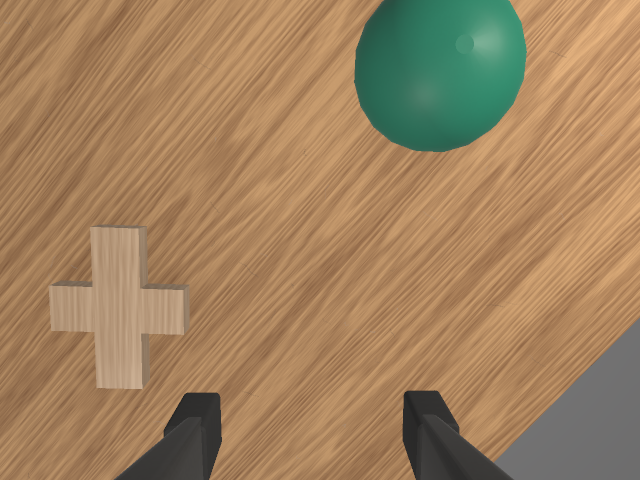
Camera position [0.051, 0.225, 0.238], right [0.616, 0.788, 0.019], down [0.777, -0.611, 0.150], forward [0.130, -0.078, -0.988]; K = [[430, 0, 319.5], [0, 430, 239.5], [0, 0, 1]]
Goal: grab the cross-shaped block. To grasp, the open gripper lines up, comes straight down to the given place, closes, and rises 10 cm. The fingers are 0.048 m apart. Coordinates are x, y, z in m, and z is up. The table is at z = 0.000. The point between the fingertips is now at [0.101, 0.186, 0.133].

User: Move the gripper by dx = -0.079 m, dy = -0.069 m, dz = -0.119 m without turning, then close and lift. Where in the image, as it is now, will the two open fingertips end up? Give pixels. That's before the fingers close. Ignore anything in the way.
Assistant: [71, 259] and [163, 259]

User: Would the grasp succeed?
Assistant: No.

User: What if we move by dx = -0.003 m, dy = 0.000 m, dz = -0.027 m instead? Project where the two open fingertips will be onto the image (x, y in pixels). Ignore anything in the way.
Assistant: [232, 365] and [379, 364]

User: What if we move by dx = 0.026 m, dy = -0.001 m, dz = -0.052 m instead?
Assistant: [291, 393] and [413, 392]
